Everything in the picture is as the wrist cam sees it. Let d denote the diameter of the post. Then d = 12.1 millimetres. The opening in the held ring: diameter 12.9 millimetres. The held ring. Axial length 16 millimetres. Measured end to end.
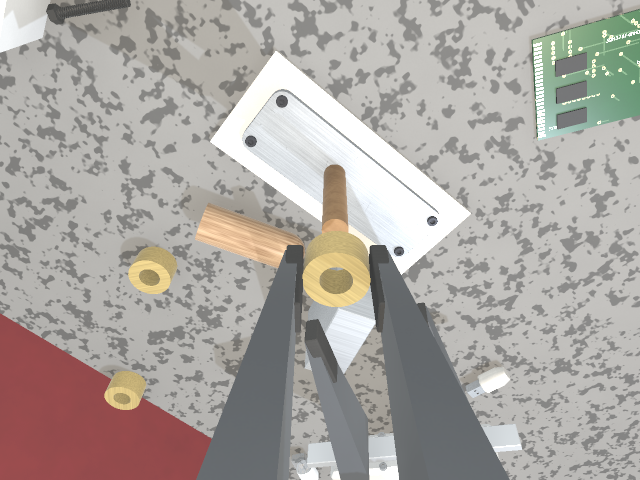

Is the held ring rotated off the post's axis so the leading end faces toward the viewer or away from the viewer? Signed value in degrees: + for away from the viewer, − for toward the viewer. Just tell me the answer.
0

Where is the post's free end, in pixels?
(335, 230)

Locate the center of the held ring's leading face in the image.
(336, 257)

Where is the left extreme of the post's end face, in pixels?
(321, 230)

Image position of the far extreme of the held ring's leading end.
(337, 282)

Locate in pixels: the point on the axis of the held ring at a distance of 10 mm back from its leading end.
(336, 272)

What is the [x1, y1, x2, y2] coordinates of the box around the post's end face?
[321, 218, 348, 241]

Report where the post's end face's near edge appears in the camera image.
(335, 218)

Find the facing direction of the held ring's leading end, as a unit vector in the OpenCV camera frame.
[0.04, -0.54, 0.84]

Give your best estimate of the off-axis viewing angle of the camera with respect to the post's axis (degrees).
31

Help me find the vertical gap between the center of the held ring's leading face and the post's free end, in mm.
22

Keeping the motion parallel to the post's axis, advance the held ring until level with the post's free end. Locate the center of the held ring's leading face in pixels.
(336, 229)

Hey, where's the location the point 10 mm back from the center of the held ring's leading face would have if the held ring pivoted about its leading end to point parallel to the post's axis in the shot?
(337, 272)

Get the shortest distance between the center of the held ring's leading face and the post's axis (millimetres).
1
